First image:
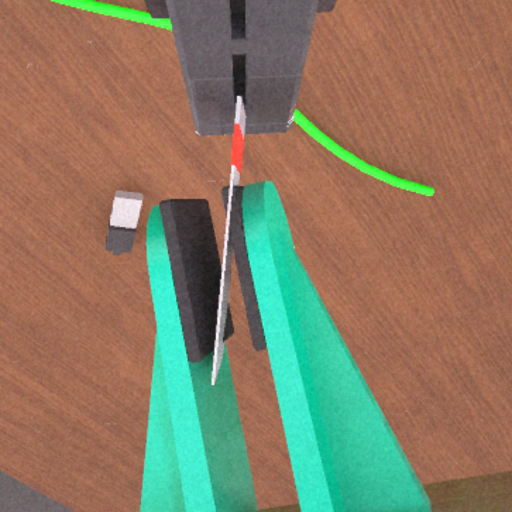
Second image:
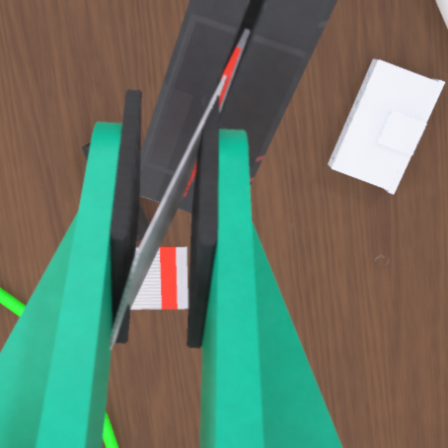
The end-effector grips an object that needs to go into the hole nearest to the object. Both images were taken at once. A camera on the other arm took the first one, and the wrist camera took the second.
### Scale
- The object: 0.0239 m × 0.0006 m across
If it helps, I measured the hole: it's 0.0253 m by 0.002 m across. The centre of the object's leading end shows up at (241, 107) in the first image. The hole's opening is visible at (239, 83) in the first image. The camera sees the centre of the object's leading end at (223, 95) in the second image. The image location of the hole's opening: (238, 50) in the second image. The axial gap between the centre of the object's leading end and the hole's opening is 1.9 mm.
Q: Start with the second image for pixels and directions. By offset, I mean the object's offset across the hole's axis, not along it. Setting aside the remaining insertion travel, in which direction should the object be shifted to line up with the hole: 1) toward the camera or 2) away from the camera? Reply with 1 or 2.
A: 1
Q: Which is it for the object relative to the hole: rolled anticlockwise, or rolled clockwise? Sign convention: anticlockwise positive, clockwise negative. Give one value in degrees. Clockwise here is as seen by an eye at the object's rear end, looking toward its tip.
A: 1.4
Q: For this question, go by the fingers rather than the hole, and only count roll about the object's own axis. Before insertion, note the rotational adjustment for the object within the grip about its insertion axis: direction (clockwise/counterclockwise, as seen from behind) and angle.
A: Counterclockwise, 9.9°
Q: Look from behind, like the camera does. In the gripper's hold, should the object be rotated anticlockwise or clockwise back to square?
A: It should be rotated anticlockwise by 9.9 degrees.
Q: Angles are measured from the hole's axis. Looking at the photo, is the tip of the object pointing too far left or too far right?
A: It's pointing too far right.
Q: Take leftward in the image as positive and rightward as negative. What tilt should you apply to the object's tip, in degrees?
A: 8.8°
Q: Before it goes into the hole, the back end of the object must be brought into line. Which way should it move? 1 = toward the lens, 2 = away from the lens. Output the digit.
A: 1
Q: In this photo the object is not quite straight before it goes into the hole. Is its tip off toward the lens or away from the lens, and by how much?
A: Toward the lens, 7.8°
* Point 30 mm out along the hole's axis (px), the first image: (248, 285)
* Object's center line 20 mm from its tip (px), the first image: (230, 234)
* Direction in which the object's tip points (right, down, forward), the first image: [0.09, -0.98, 0.18]
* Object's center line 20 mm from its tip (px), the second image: (177, 191)
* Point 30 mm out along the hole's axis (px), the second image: (209, 185)
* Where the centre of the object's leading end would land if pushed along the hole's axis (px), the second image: (225, 88)
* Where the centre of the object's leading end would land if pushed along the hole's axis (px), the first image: (241, 95)
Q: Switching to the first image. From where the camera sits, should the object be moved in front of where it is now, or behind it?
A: in front
